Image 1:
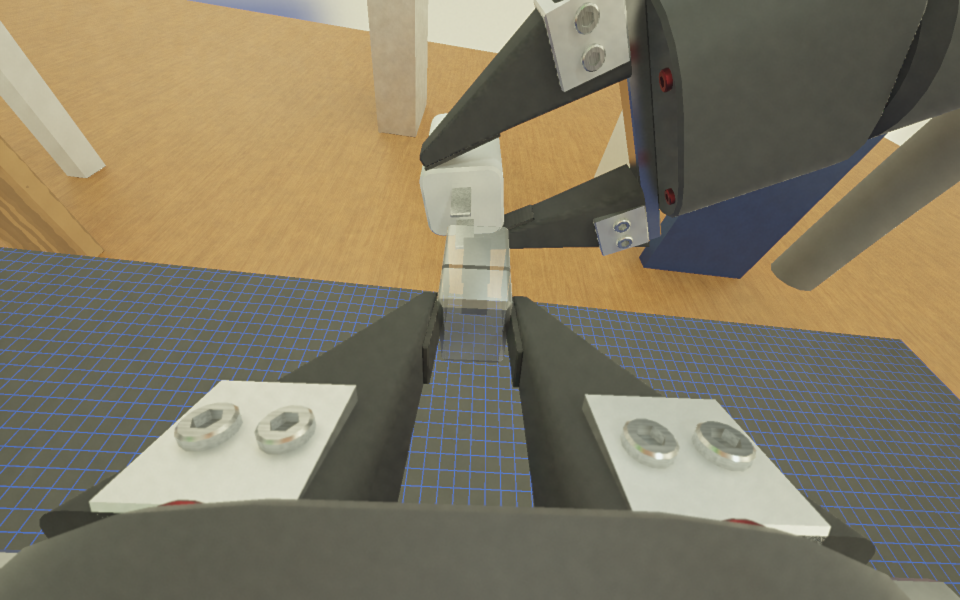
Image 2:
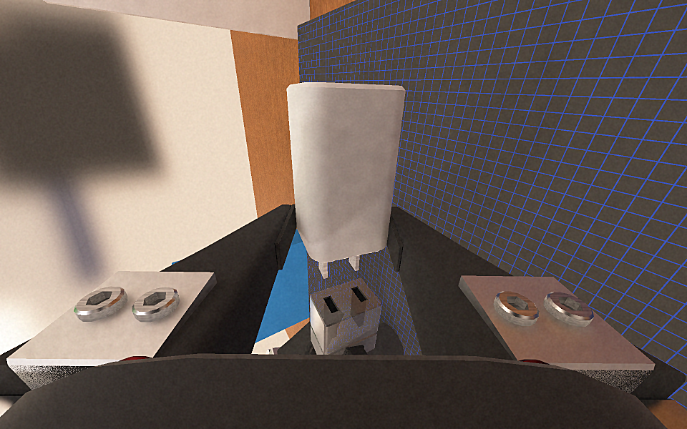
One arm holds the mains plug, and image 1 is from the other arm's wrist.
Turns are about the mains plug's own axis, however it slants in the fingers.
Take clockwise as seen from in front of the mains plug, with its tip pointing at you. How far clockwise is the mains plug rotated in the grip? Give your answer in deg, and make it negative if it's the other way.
21.2
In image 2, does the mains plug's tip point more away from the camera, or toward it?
away
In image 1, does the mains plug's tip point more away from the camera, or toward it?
toward
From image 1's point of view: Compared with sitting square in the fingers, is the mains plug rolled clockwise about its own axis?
yes
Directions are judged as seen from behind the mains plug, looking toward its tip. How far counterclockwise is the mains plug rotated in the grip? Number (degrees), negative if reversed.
21.2
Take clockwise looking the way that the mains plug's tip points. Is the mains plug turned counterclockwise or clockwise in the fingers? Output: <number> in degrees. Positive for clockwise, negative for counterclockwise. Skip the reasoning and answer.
-21.2
